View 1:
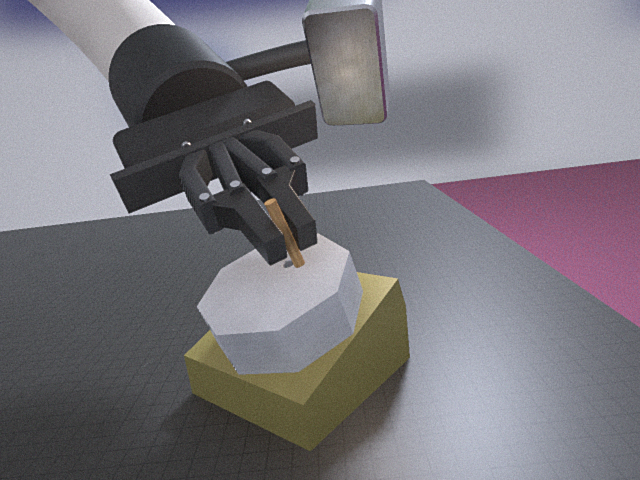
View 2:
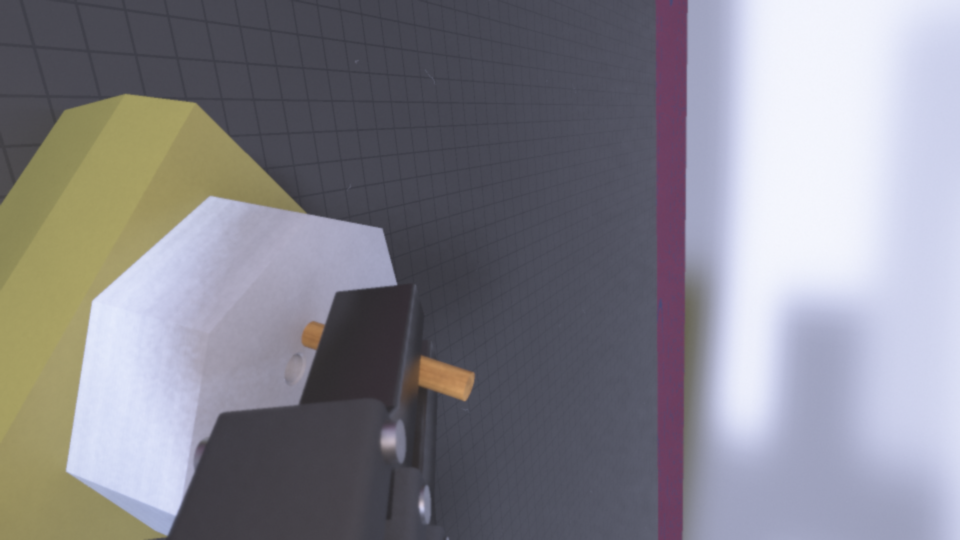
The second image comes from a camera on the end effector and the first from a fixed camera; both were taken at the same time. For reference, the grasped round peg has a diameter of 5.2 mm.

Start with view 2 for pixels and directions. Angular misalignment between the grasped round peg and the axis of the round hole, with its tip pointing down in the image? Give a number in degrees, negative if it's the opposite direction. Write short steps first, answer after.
Tip at (310, 333)
30 mm back along its center line: (452, 381)
If it were straight, that would be at (454, 371)
The difference has a component of 9.7 px down in the image
At about 5.77 px/mm, that's 9.7 / 5.77 = 1.7 mm
Its back end leans asin(1.7 / 30) = 3° that way, so its tip points up in the image
Answer: -3
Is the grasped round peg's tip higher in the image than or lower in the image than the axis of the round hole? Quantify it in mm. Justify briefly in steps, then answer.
Tip at (310, 333), round hole at (295, 369)
Gap along the axis ≈ 0.3 mm
Pushed straight in, it lands at (308, 333)
Its miss has a component of 37.8 px up in the image
Scale that way ≈ 5.39 px/mm
Offset = 37.8 / 5.39 = 7.0 mm
Answer: higher, 7.0 mm
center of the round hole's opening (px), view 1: (288, 263)
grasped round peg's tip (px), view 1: (299, 264)
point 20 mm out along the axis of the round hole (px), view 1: (272, 227)
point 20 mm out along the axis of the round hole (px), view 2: (390, 395)
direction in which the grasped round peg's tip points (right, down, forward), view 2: [-0.93, -0.24, 0.28]
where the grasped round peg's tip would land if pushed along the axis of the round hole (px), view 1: (300, 264)
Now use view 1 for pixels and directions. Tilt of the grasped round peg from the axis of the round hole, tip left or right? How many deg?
right, 3°
